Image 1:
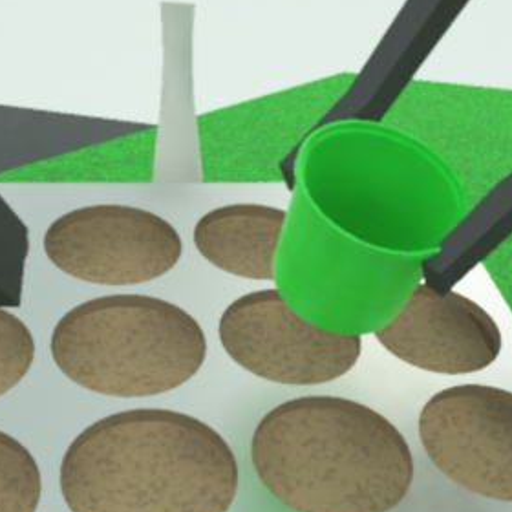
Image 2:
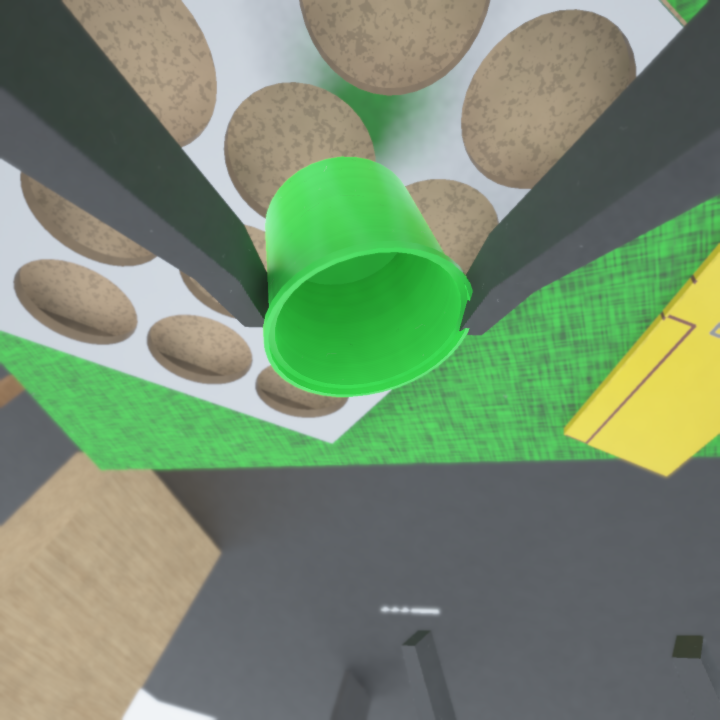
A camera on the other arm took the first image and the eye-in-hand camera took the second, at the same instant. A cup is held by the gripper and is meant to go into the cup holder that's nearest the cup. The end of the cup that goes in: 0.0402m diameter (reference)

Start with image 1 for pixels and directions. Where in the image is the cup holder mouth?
(290, 334)
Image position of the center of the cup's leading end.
(338, 279)
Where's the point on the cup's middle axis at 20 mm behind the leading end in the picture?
(360, 233)
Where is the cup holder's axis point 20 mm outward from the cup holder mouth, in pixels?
(299, 286)
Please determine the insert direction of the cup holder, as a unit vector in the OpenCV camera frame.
[-0.16, 0.70, 0.69]
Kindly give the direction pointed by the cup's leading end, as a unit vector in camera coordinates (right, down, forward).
[-0.28, 0.53, 0.80]
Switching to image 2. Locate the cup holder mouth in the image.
(300, 165)
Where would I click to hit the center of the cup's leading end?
(340, 228)
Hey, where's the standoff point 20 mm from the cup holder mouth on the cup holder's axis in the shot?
(292, 199)
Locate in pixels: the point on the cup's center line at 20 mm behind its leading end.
(355, 277)
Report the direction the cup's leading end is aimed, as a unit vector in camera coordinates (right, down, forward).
[-0.21, -0.78, 0.59]
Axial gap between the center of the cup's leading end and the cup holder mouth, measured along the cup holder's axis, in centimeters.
3.26 cm
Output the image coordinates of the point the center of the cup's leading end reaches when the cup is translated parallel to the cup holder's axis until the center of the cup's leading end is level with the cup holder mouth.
(346, 169)
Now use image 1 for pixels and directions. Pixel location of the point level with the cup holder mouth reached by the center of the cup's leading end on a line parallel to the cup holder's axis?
(320, 359)
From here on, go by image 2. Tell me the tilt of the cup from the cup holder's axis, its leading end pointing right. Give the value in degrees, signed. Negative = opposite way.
-14
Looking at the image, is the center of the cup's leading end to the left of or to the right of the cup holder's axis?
Right
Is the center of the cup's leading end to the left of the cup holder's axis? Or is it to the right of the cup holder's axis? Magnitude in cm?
1.43 cm right
